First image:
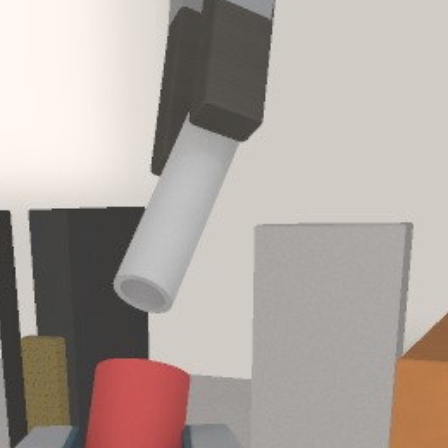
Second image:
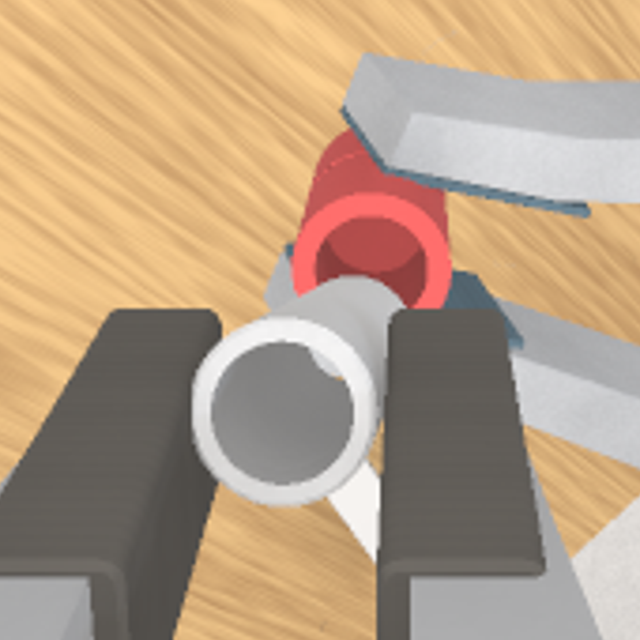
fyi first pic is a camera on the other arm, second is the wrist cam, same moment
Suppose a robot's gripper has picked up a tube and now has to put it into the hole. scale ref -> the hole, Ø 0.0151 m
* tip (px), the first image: [142, 294]
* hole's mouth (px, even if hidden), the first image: [143, 373]
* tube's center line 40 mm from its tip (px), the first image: [200, 160]
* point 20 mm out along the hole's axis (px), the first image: [153, 289]
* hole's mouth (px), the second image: [371, 270]
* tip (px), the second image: [352, 336]
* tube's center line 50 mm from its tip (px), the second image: [301, 392]
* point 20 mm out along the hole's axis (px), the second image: [366, 323]
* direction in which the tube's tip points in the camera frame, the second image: [0.04, -0.02, 1.00]
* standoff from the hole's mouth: 19.0 mm
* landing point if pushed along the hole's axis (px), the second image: [358, 284]
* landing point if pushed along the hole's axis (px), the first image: [132, 373]
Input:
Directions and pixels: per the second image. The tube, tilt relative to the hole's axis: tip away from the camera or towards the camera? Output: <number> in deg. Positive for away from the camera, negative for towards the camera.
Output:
16
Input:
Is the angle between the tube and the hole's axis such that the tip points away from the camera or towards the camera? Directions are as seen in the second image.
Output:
away
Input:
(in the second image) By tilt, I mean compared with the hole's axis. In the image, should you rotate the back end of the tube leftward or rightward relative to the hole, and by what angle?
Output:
Rightward, 4°
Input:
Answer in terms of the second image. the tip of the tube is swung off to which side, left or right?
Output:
right
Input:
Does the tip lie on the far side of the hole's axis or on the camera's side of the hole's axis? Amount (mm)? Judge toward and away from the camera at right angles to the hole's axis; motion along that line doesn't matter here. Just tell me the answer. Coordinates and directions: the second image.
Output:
far side, 2.1 mm
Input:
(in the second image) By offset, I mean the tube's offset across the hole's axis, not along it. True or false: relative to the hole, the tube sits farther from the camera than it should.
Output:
True
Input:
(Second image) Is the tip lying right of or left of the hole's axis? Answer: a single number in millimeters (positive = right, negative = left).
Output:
-1.5
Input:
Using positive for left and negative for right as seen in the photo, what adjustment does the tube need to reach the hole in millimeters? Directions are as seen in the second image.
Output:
-1.5 mm
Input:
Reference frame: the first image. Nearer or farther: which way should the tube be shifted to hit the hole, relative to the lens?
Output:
Nearer
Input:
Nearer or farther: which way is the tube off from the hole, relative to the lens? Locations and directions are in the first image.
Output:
Farther
